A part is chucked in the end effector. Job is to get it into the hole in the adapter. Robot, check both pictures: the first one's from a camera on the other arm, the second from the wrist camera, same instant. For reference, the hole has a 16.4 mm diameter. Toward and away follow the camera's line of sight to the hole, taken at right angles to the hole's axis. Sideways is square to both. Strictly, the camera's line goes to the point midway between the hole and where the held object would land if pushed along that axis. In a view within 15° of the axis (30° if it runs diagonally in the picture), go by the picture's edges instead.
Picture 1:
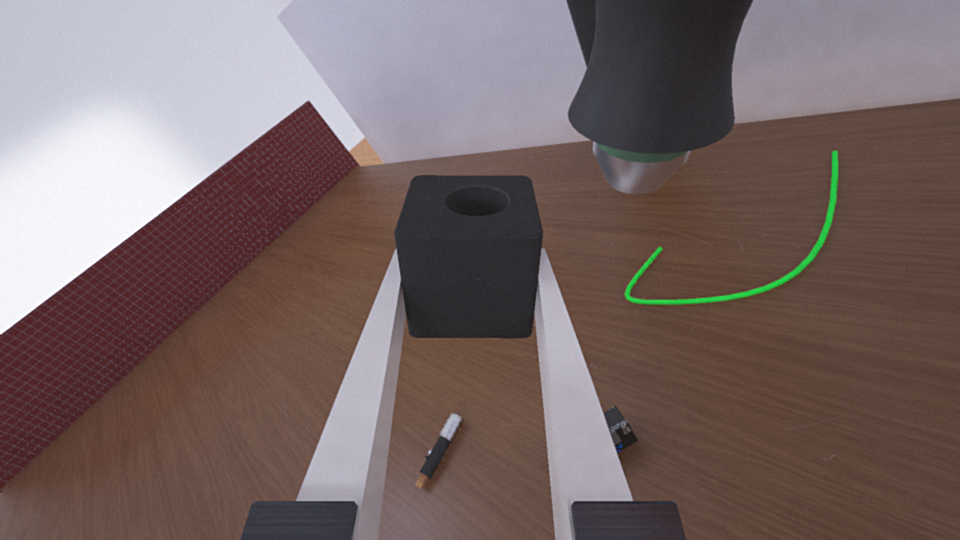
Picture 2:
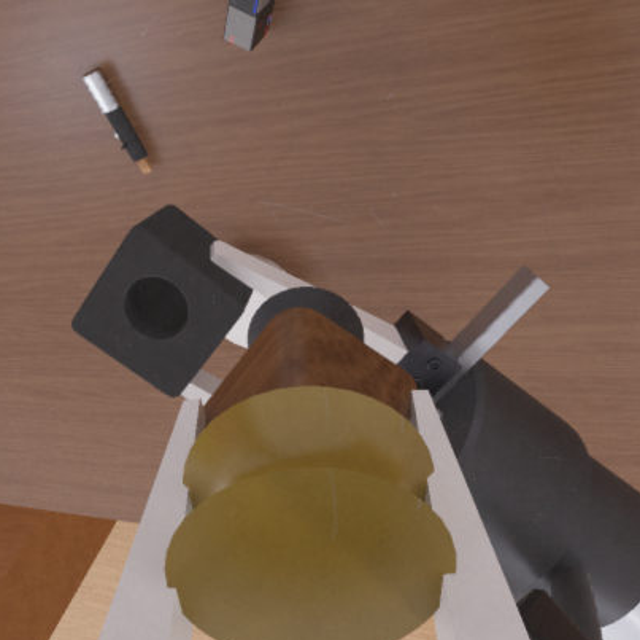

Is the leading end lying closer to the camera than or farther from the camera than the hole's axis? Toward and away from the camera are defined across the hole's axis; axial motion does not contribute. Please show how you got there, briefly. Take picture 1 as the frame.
Picture 1: leading end at (633, 178), hole at (476, 199)
Picture 2: leading end at (305, 313), hole at (155, 309)
Let g be the gap along the axis, d the offset away from picture 1's camera, and s the offset to the right in picture 1
s ≈ 32.3 mm
In picture 1 it looks 3.6 mm out along the axis: 0.89 g + 0.45 d - 0.08 s = 3.6
In picture 2 it looks 24.7 mm across the axis (right is positive): -1.0 d + 0.07 s = 24.7
Solving: g = 18.3 mm, d = -22.4 mm
Answer: Closer

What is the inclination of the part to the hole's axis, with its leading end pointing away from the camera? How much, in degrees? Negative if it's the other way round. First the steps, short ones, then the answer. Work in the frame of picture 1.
If it were straight, the part would be seen about 67° from end-on
It's seen about 57° from end-on
Its tail end leans 67 - 57 = 10° closer to the camera, so its leading end points farther from the camera
Answer: 10

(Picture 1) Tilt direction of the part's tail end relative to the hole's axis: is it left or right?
Left
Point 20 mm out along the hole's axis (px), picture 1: (476, 120)
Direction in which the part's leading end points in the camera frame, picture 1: [0.10, 0.69, 0.72]
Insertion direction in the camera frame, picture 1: [0.00, 0.80, 0.60]
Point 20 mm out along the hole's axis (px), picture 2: (133, 336)
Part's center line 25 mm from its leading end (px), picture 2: (306, 374)
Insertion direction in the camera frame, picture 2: [0.03, -0.46, 0.89]
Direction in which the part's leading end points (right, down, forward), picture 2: [-0.04, -0.61, 0.79]
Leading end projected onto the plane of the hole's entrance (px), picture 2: (309, 291)
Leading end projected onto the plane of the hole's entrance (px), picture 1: (613, 261)

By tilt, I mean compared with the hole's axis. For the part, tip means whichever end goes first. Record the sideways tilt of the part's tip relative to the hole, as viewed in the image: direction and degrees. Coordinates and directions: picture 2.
Left, 8°

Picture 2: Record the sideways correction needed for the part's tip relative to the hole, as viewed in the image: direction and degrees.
Right, 8°
